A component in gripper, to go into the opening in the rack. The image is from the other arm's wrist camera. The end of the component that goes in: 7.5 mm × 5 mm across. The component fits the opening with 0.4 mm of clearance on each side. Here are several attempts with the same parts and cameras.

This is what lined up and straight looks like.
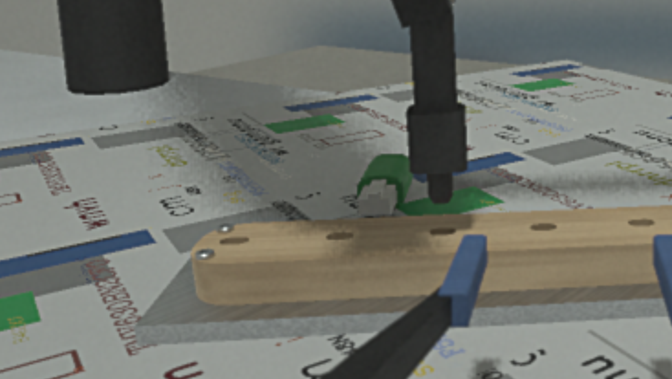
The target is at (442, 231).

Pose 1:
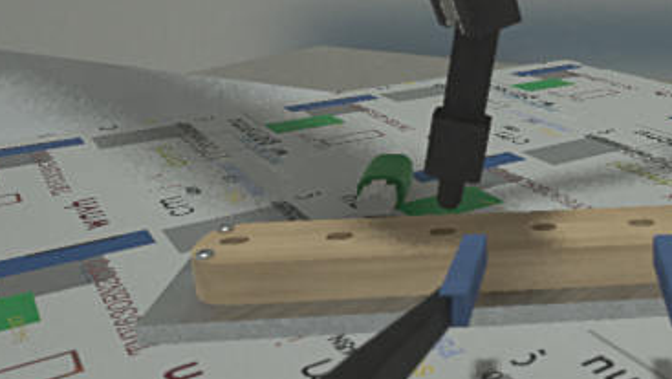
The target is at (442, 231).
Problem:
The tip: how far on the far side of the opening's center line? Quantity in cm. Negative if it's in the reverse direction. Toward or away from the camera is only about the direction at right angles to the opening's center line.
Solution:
-0.13
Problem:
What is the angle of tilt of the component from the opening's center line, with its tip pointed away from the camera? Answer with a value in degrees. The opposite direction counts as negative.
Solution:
2
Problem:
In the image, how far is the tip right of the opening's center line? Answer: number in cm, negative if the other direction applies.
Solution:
0.18
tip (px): (447, 207)
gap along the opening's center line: 0.81 cm

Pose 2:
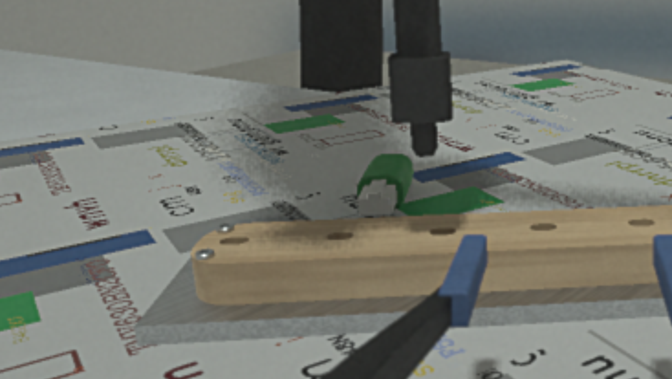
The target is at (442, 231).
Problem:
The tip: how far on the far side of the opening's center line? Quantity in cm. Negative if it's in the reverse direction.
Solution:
-0.58
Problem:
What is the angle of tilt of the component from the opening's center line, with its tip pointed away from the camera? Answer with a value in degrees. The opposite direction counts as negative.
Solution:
-1
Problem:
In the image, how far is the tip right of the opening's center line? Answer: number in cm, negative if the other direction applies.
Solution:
-0.38
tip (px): (425, 155)
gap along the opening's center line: 2.59 cm

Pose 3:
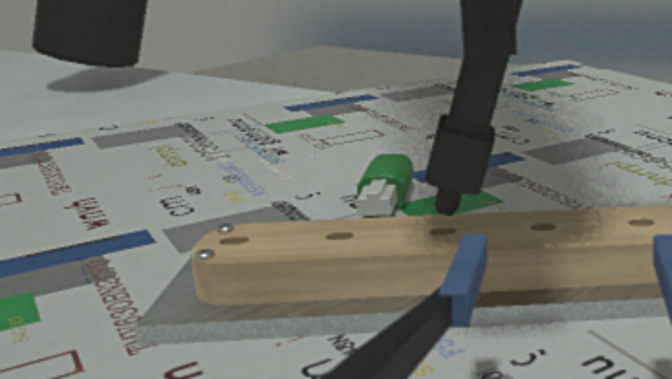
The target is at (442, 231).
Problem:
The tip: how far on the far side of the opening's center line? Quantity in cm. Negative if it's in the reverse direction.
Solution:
0.17
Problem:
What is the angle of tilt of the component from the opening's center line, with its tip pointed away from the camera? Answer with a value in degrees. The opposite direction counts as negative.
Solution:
9
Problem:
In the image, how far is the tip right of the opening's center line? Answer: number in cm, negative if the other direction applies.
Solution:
0.08
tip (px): (444, 212)
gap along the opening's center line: 0.54 cm

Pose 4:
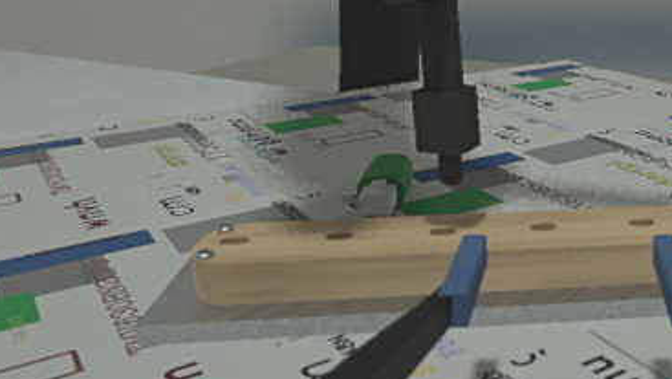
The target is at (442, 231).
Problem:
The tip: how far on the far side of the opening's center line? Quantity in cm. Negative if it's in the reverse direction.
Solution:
0.06
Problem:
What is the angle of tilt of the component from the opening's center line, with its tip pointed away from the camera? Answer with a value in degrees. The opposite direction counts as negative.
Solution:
-1
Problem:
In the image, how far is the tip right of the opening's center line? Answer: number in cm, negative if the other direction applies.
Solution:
0.35
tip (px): (452, 183)
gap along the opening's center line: 1.48 cm

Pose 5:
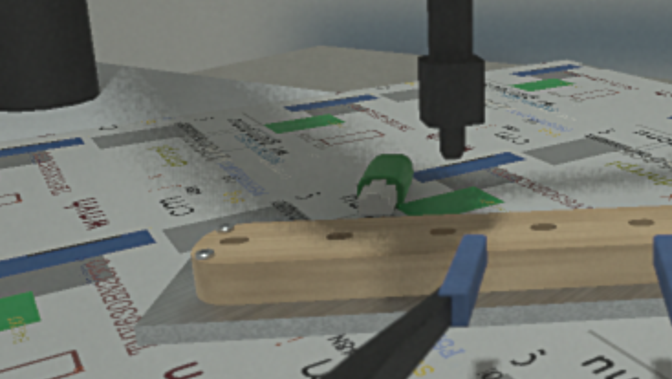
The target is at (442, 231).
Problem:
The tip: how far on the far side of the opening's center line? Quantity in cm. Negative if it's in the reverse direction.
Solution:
-0.84
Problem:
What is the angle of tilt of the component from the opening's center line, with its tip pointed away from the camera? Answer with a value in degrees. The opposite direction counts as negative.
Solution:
2
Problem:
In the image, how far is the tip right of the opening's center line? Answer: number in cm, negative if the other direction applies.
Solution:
0.39
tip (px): (452, 158)
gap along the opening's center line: 2.54 cm

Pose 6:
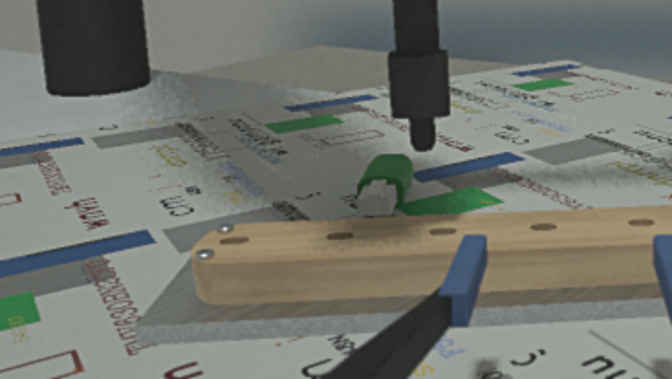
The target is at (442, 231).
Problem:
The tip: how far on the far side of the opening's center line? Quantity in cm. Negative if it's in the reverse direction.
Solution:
0.17
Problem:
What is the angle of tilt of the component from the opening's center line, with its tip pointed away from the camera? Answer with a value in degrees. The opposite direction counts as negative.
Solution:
-1
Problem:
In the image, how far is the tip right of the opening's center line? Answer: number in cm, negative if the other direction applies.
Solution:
-0.42
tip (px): (423, 150)
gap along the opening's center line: 2.53 cm

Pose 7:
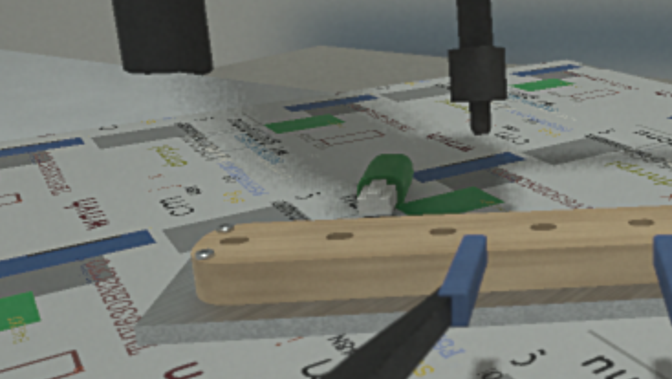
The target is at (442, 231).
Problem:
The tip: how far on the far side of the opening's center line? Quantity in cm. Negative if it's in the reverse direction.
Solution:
3.15
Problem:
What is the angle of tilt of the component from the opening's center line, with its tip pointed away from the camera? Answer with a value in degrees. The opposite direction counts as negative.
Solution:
-15
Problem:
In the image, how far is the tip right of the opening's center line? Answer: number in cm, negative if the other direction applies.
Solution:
1.35
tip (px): (481, 134)
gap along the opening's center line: 2.08 cm
